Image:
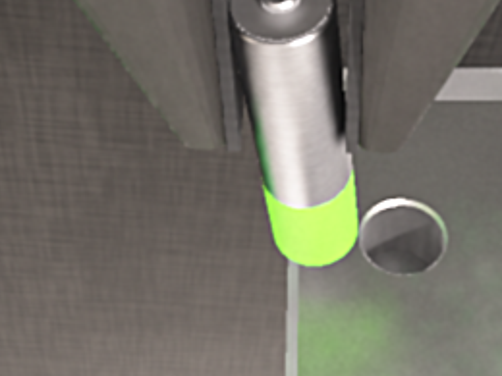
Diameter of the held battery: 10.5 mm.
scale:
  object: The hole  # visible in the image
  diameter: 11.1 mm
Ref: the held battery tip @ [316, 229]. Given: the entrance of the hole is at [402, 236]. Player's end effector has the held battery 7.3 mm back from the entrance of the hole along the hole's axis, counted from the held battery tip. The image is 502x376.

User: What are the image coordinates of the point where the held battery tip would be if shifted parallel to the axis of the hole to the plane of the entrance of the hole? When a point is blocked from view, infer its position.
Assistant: [316, 260]

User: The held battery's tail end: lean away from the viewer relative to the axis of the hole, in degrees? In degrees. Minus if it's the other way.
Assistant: -4

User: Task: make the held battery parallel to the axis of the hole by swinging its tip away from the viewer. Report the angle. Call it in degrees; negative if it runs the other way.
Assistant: -4

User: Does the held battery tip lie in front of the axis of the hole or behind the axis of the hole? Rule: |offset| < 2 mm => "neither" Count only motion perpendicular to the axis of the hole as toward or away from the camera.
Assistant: In front

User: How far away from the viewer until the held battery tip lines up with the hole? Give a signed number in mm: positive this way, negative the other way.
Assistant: 4

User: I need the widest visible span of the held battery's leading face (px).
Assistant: 80

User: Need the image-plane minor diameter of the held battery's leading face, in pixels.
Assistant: 70

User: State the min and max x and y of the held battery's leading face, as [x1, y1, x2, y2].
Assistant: [276, 195, 355, 265]

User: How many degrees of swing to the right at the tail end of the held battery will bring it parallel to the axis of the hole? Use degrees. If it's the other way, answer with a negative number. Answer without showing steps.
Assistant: 4

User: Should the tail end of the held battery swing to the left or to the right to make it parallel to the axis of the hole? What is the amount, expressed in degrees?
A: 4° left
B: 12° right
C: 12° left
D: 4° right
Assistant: D

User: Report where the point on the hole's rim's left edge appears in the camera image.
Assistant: [361, 234]
